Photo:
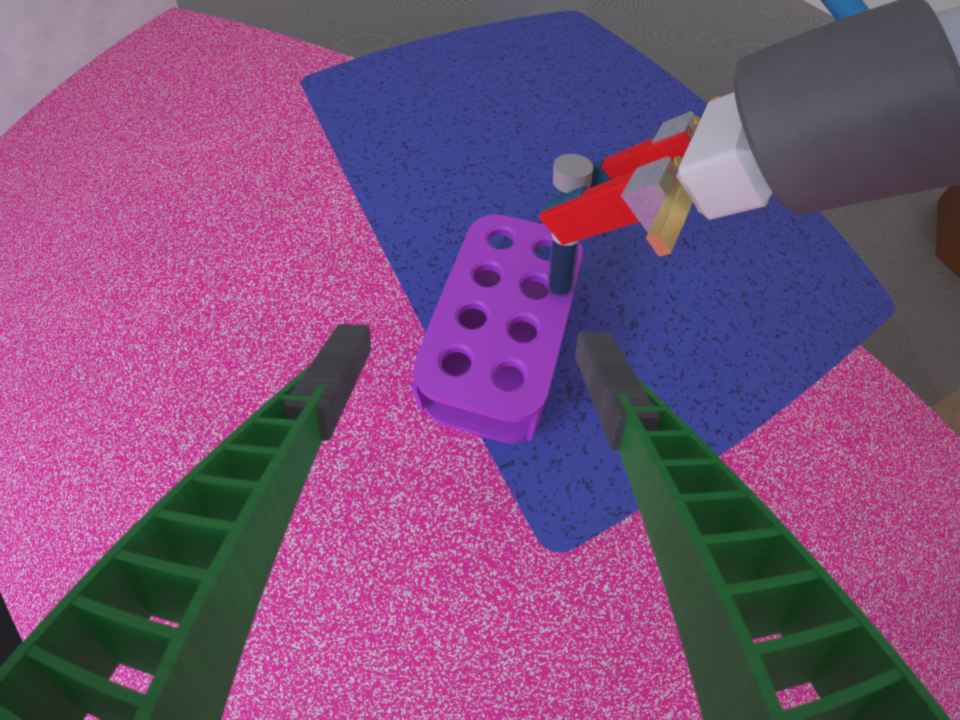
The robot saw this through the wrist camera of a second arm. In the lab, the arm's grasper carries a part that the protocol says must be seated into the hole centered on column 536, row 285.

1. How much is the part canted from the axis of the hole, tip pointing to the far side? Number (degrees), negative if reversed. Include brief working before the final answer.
If it were straight, the part would be seen about 35° from end-on
It's seen about 38° from end-on
Its top leans 38 - 35 = 3° to the far side, so its tip points to the near side
Answer: -3
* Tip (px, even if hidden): (559, 288)
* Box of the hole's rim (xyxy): [521, 274, 550, 297]
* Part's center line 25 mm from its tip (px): (562, 261)
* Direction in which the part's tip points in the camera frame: [0.05, 0.49, 0.87]
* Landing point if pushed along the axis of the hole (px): (559, 288)
